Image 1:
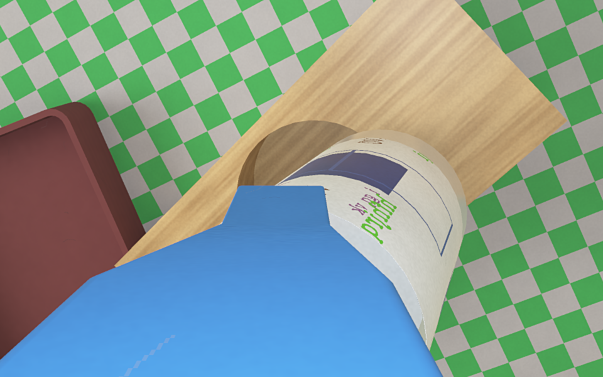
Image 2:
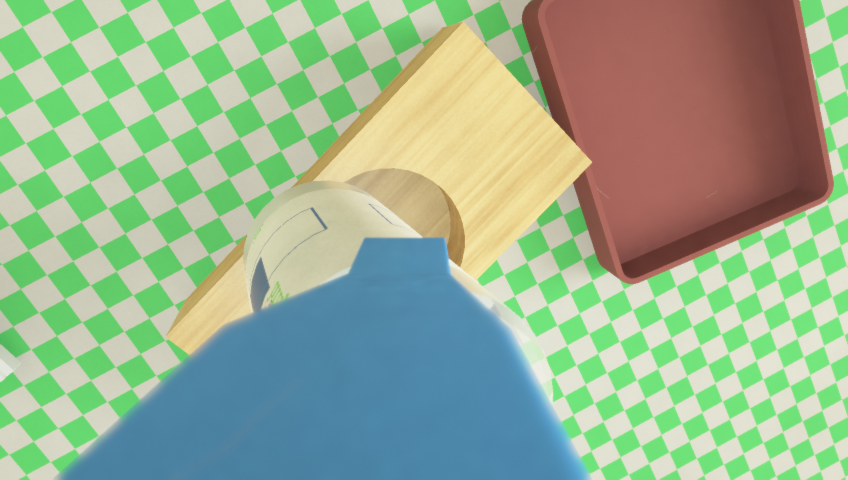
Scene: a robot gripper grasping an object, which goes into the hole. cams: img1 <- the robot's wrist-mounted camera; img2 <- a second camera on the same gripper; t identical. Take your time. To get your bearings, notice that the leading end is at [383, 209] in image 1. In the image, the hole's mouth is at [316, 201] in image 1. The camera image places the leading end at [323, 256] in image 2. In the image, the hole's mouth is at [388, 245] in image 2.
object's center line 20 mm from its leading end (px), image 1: [370, 228]
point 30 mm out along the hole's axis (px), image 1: [301, 229]
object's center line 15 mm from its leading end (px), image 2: [331, 269]
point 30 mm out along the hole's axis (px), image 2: [399, 271]
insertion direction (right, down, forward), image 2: [-0.16, -0.26, 0.95]
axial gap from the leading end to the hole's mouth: 7.6 mm
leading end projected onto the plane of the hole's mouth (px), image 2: [322, 250]
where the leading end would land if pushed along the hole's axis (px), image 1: [385, 202]
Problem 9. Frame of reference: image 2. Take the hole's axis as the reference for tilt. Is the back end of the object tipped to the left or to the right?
right
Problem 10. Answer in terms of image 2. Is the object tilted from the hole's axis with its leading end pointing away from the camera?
no
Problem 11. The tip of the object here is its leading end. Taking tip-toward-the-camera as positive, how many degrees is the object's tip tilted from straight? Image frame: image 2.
2 degrees
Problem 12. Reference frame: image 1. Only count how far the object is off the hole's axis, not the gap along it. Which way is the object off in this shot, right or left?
It's off to the right.
